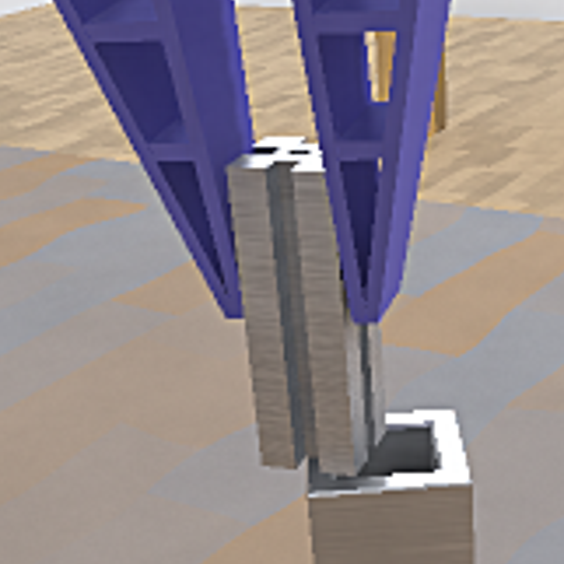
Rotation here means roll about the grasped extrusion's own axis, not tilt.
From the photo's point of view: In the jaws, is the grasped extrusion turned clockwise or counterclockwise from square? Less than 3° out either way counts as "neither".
neither
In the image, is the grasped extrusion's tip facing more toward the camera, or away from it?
Away
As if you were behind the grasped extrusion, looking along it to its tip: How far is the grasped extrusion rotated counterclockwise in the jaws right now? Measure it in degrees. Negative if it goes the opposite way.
0
